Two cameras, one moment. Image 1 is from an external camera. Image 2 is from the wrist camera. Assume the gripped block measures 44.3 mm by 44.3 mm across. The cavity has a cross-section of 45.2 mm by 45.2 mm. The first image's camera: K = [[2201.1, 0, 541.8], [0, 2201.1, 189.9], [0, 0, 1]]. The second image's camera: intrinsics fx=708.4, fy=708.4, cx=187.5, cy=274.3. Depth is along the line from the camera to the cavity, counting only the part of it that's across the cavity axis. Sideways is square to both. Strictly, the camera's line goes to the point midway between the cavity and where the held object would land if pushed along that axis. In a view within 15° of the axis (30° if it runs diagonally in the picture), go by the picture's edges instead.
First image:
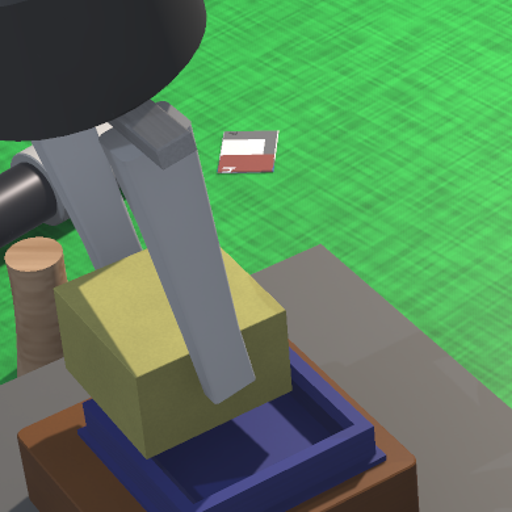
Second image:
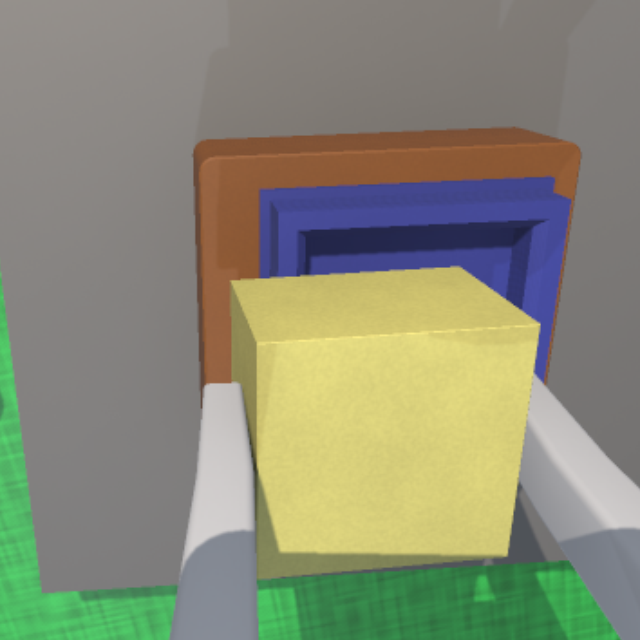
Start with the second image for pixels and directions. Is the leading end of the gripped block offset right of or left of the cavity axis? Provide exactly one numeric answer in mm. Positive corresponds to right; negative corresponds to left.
-16.2
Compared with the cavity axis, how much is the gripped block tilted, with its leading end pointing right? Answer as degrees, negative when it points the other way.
-2
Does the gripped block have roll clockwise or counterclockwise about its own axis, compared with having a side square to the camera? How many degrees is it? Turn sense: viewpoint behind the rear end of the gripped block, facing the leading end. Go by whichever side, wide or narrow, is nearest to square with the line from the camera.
30° clockwise
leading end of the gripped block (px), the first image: (178, 379)
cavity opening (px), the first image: (226, 414)
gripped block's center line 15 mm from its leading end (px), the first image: (173, 337)
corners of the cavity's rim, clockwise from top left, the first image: (111, 405), (255, 339), (344, 423), (196, 496)
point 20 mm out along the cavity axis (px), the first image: (219, 356)
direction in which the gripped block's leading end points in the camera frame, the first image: [-0.01, 0.80, 0.60]
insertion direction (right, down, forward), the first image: [0.01, 0.81, 0.58]
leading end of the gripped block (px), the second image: (341, 377)
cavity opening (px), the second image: (415, 341)
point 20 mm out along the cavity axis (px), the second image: (454, 388)
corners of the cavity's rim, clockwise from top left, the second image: (307, 240), (538, 229), (510, 431), (302, 442)
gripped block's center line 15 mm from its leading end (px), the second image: (365, 416)
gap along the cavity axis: 4.2 mm
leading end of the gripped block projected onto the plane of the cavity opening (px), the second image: (336, 368)
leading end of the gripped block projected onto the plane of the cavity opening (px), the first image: (180, 391)
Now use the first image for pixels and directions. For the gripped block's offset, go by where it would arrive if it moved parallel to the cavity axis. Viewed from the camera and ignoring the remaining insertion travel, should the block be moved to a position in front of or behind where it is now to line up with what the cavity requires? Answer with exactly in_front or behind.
in_front
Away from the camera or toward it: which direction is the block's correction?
Toward the camera.
